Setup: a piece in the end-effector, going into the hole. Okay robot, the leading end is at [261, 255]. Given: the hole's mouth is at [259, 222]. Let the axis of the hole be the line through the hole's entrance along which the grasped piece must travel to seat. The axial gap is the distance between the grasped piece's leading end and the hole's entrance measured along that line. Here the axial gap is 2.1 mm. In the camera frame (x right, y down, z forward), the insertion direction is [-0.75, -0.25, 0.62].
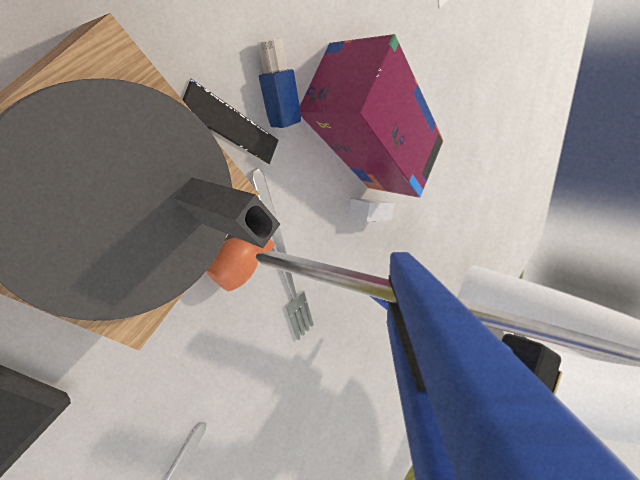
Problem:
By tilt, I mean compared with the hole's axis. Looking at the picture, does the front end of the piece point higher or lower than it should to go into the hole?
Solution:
lower
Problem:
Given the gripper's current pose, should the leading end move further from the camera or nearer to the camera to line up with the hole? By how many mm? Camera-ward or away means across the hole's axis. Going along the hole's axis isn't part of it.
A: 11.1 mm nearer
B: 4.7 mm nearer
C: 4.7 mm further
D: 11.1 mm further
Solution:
B
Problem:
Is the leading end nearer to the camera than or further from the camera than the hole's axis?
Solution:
further
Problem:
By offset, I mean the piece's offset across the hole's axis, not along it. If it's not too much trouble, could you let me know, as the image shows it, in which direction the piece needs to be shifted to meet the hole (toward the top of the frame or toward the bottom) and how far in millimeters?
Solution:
Toward the top of the frame, 10.3 mm
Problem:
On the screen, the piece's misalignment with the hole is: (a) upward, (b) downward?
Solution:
(b) downward
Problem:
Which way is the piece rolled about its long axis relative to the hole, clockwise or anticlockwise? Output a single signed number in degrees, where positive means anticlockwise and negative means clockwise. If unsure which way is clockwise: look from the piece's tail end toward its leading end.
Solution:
40
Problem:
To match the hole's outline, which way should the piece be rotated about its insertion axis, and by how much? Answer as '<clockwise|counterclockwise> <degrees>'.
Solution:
clockwise 40
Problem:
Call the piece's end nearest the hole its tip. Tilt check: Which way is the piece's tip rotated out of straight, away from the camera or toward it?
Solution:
The tip is rotated 2° toward the camera.
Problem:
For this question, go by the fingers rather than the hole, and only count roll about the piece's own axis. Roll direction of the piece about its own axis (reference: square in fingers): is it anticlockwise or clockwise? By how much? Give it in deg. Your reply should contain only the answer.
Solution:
clockwise, 7 deg
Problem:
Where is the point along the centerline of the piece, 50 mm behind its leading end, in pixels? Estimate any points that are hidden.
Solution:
[396, 291]
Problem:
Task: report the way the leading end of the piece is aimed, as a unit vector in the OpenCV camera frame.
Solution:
[-0.80, -0.16, 0.58]
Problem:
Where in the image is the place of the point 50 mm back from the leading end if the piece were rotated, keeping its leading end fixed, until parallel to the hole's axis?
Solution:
[388, 310]
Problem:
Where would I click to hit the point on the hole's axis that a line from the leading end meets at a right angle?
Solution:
[263, 223]
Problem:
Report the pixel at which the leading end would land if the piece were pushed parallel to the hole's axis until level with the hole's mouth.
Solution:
[257, 254]
